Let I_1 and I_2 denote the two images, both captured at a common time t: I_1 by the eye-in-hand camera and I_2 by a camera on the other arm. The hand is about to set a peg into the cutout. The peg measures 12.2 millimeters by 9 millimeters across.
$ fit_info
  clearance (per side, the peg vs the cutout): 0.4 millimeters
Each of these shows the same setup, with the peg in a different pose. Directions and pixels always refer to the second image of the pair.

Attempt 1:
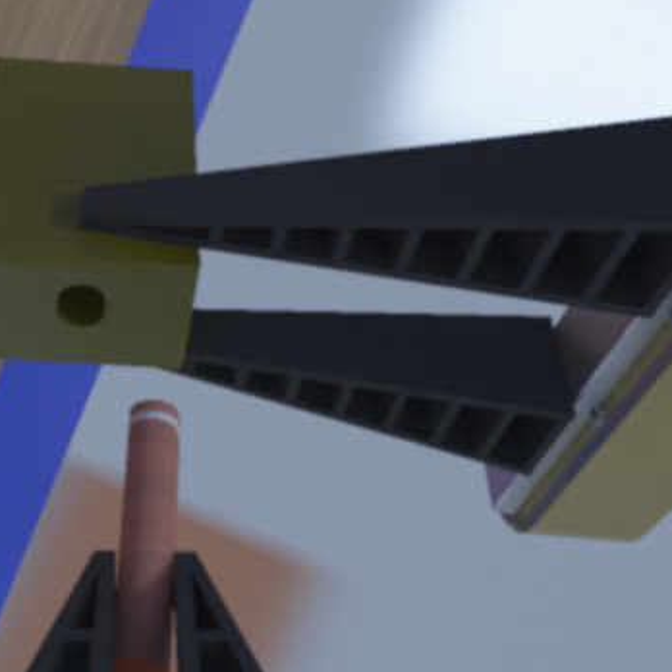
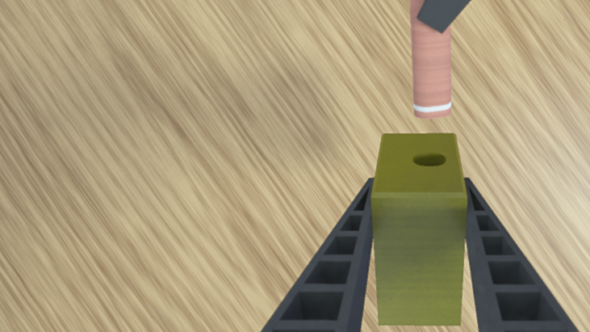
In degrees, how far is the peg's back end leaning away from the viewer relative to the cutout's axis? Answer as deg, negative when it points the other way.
3
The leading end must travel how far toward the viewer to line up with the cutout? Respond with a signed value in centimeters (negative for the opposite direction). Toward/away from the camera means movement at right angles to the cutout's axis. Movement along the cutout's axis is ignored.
-1.47
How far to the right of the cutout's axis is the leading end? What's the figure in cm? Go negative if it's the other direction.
0.10
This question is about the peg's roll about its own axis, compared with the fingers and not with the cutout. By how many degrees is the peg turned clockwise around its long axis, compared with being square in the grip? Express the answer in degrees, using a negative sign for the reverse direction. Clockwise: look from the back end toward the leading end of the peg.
-9

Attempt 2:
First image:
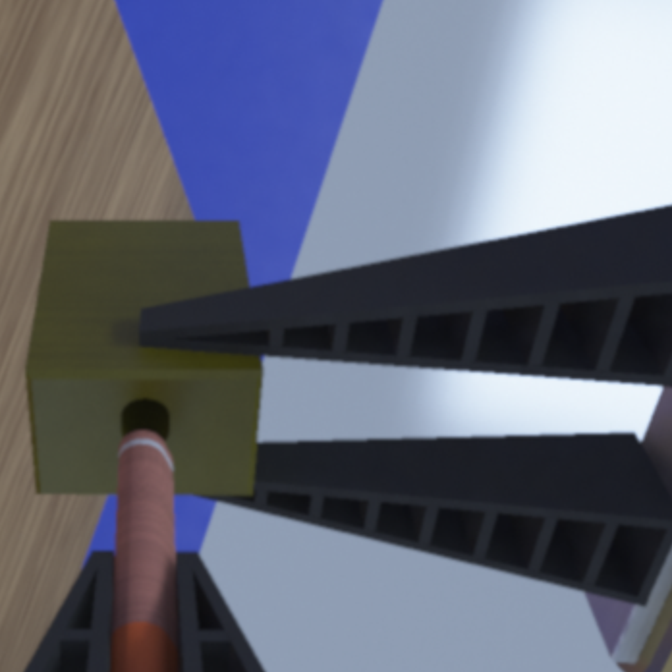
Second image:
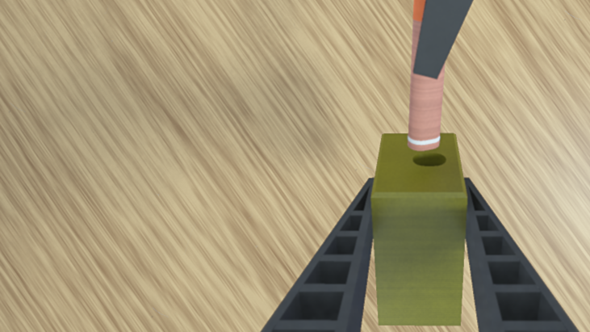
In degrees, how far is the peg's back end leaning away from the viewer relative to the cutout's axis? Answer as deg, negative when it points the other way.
0
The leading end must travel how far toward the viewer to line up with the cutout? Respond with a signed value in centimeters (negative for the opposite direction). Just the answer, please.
-0.02
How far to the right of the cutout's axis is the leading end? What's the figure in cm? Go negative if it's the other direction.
-0.23
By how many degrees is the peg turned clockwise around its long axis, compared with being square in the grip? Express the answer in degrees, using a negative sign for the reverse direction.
-25

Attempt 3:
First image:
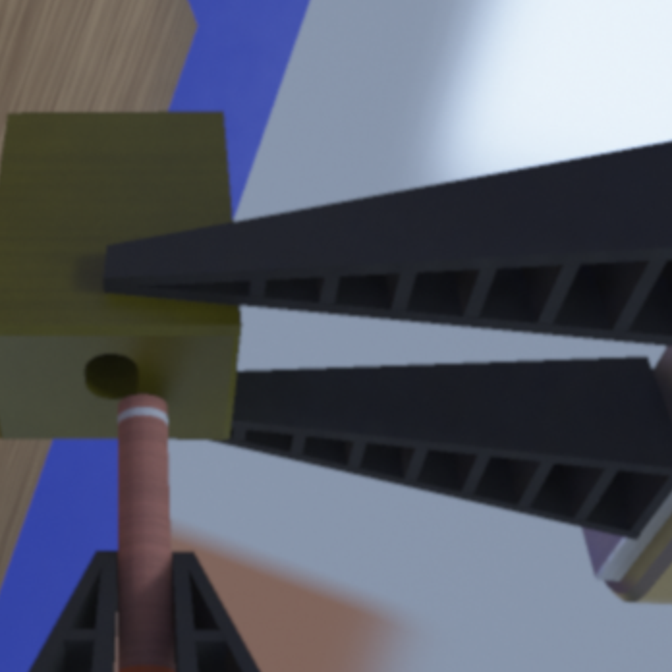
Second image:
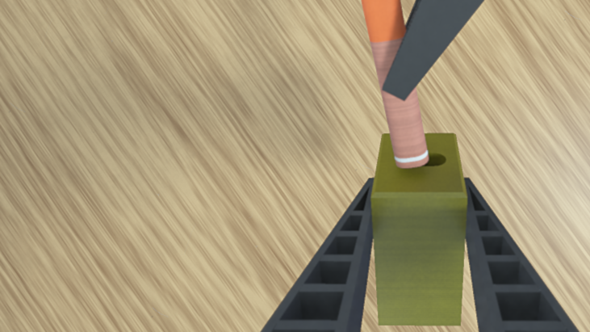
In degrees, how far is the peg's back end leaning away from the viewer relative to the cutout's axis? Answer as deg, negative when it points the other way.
-1
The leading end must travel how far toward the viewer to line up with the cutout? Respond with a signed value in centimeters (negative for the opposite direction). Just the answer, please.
-0.55
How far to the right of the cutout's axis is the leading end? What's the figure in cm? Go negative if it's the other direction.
-0.64
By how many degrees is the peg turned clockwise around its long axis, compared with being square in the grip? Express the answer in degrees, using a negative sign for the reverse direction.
0

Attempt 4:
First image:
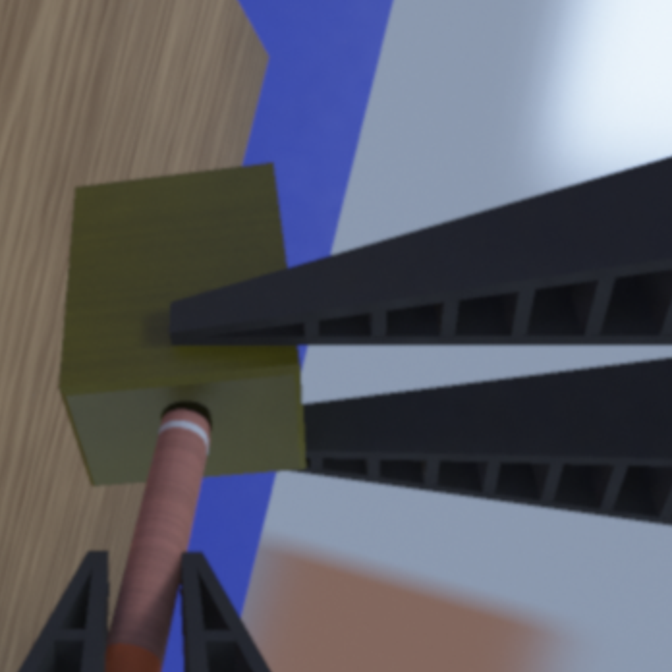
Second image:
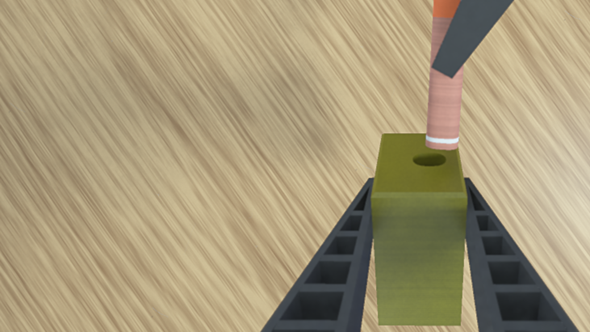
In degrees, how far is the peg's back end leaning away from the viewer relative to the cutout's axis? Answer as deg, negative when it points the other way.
11
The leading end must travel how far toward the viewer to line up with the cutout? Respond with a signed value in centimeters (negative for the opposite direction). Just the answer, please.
-0.01
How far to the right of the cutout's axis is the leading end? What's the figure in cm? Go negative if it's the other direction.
0.46
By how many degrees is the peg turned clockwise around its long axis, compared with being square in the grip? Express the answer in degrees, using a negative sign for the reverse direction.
-4

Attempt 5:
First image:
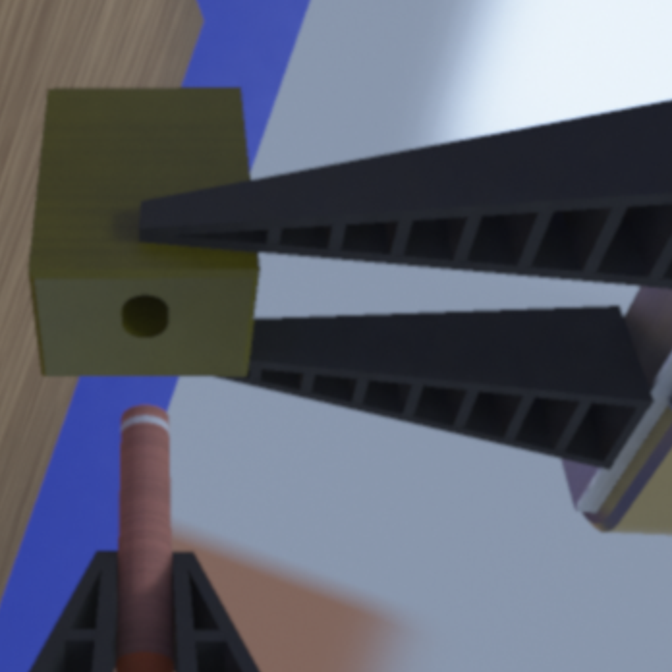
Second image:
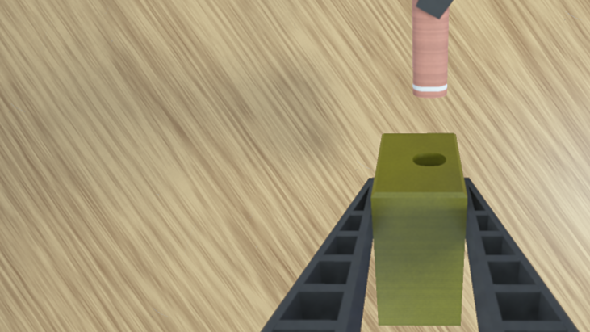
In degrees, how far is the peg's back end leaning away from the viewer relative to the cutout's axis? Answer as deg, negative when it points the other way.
0
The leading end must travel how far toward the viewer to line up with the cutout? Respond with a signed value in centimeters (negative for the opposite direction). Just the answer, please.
0.00
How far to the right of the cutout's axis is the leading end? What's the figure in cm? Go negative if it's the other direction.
0.00
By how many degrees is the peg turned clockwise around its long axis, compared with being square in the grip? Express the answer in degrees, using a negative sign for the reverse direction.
0
